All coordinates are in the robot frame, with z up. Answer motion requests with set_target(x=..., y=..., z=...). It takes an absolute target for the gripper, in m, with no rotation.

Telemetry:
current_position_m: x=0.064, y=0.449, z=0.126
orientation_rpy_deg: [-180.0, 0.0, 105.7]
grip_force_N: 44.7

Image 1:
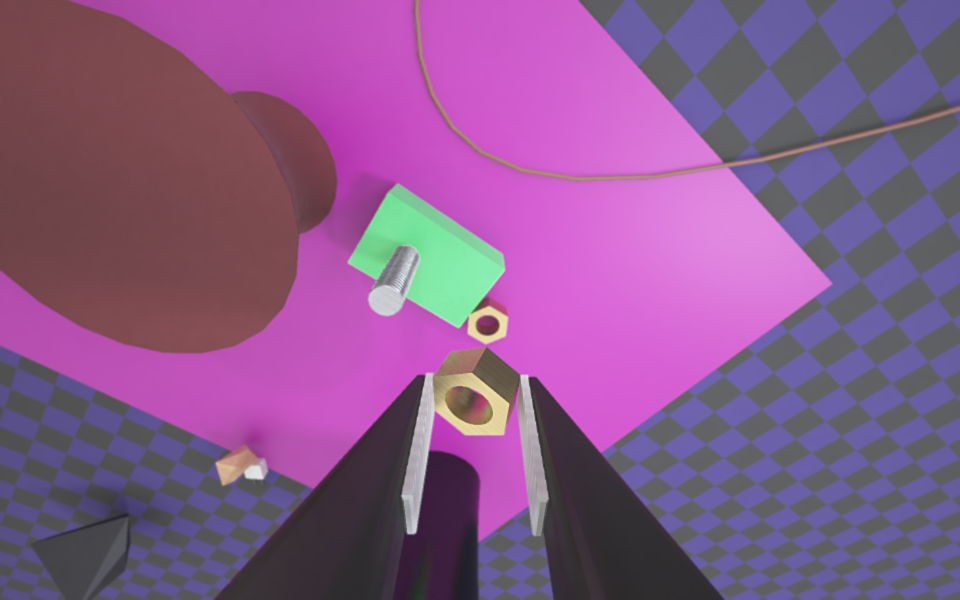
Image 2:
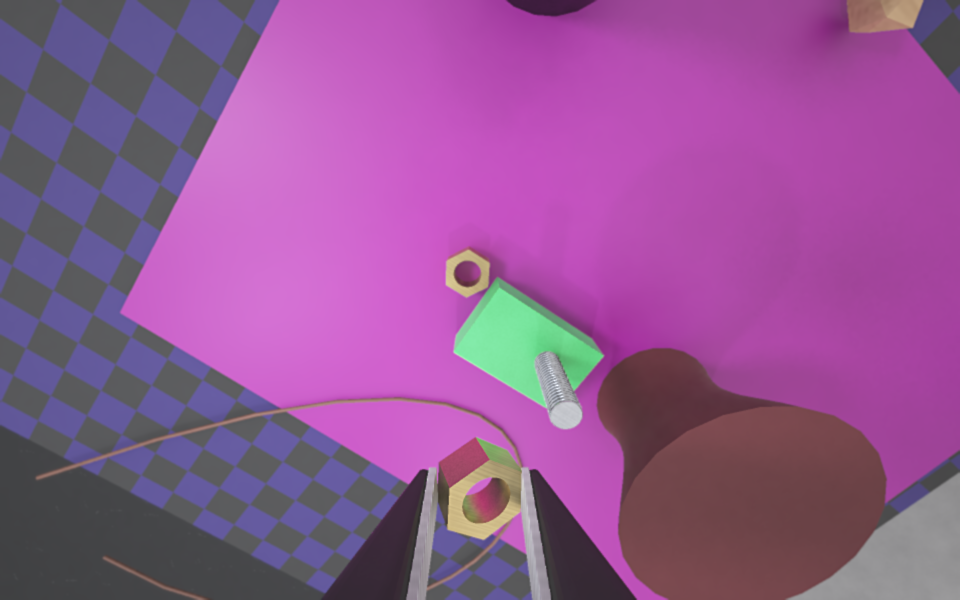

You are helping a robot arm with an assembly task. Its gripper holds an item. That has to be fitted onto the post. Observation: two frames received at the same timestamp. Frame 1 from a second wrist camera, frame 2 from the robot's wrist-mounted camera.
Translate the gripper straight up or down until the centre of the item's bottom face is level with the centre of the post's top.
set_target(x=0.064, y=0.449, z=0.093)

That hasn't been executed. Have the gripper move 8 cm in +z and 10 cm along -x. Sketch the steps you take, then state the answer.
Now at x=0.064, y=0.449, z=0.126
Move by x=-0.100, y=0.000, z=0.080
x: 0.064 - 0.100 = -0.036
y: 0.449 + 0.000 = 0.449
z: 0.126 + 0.080 = 0.206
Answer: set_target(x=-0.036, y=0.449, z=0.206)

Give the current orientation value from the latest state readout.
[-180.0, 0.0, 105.7]
